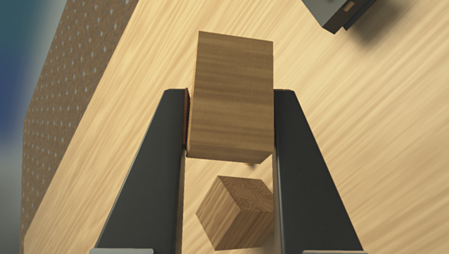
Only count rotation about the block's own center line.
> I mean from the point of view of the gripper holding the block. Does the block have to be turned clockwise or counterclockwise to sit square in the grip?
Counterclockwise
